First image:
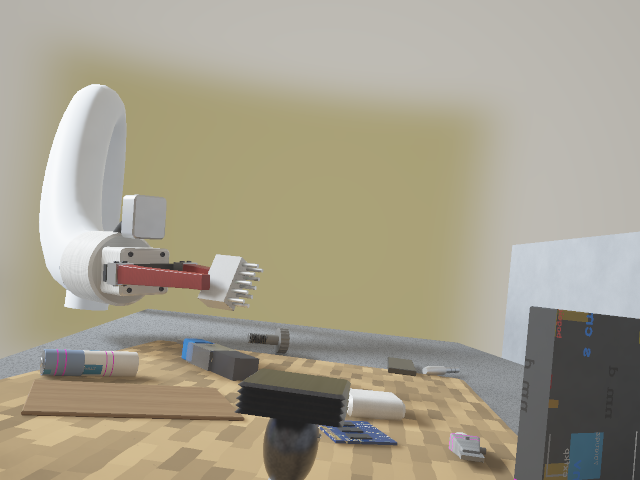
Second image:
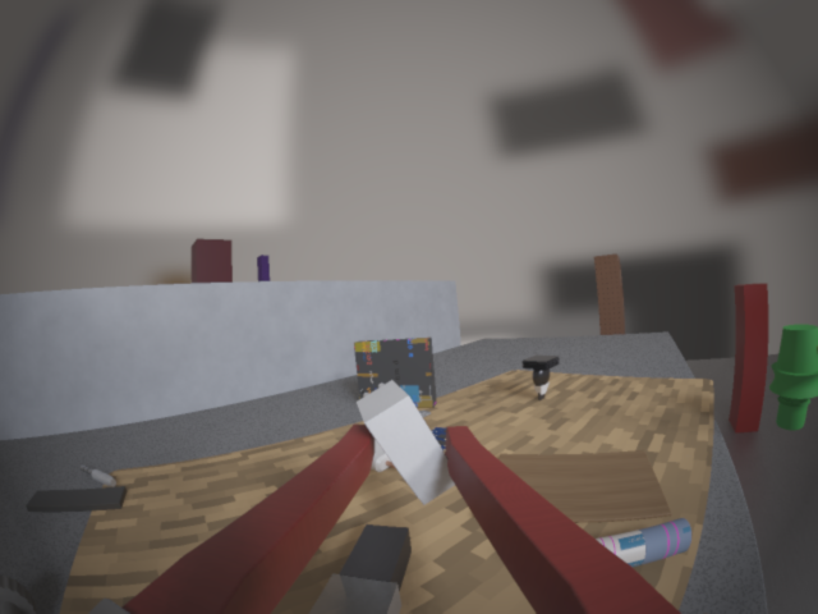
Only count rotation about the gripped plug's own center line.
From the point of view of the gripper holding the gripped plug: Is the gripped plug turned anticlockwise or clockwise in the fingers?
anticlockwise

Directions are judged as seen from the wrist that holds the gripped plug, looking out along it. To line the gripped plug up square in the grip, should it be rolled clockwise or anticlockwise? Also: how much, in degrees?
clockwise, 31.2 degrees

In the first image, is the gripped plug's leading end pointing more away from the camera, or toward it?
toward
